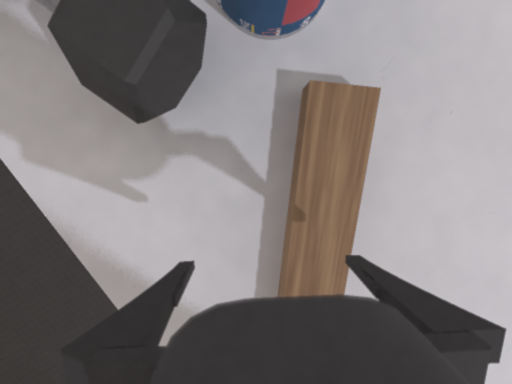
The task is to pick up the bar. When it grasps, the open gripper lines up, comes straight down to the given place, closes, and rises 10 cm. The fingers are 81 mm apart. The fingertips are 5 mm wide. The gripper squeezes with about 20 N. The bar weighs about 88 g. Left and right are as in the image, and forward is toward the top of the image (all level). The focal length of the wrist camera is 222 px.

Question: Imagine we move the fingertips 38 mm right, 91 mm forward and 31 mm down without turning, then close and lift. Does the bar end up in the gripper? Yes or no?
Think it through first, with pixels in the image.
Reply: Open fingertips: (263, 98) and (395, 95)
Their height above the table: 15 mm
Way in: clear.
The fingers overlap it by 5 mm from their tips.
Width at the pads: 41 mm
Once gripped, the pads press on it about 5° from head-on.
Weight: about 88 g
Center of mass: (319, 222), 81 mm horizontally from the middle of where it's gripped
The pads can hold that.
Answer: Yes
